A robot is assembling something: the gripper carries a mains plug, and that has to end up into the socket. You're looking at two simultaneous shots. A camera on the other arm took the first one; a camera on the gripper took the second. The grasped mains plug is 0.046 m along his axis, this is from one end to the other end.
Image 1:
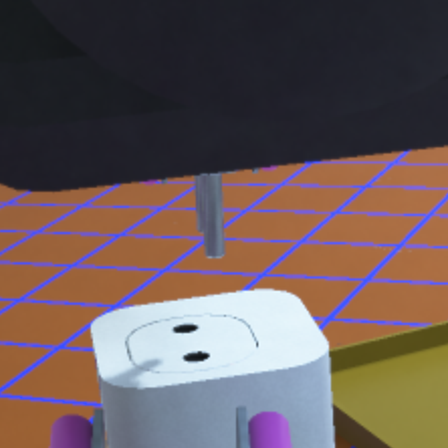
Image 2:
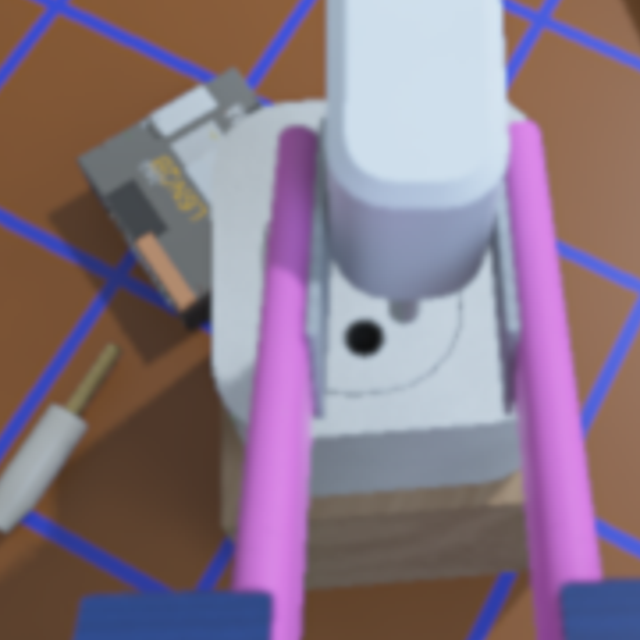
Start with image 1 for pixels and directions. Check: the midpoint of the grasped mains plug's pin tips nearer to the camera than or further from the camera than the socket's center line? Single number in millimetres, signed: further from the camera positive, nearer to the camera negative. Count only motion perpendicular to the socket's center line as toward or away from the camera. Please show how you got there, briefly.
Image 1: tip at [211, 243], socket at [190, 342]
Image 2: tip at [402, 242], socket at [360, 277]
Let g be the gap along the axis, d the offset away from image 1's camera, and s the offset to the right in image 1
s ≈ 6.8 mm
In image 1 it looks 20.7 mm out along the axis: 0.94 g + 0.35 d = 20.7
In image 2 it looks 4.0 mm out along the axis: 0.38 g + 0.91 d - 0.14 s = 4.0
Solving: g = 23.7 mm, d = -4.4 mm
=> -4.4

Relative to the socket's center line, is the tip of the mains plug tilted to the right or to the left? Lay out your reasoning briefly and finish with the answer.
Tip at [211, 243]
10 mm back along its center line: [208, 197]
If it were straight, that would be at [206, 198]
The difference has a component of 2.0 px to the right
At about 4.67 px/mm, that's 2.0 / 4.67 = 0.4 mm
Its top leans asin(0.4 / 10) = 2° that way, so its tip points to the left
=> left

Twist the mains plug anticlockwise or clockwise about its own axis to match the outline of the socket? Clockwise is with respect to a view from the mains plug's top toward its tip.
anticlockwise
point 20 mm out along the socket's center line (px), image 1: [181, 257]
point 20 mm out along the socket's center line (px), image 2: [354, 222]
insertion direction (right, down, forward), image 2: [-0.03, 0.42, 0.91]
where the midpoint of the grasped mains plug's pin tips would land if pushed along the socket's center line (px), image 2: [405, 307]
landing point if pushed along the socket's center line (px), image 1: [221, 346]

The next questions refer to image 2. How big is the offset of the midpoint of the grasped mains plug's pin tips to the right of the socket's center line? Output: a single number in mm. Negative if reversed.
6.2

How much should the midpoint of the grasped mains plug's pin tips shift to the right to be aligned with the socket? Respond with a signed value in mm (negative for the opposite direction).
-6.2
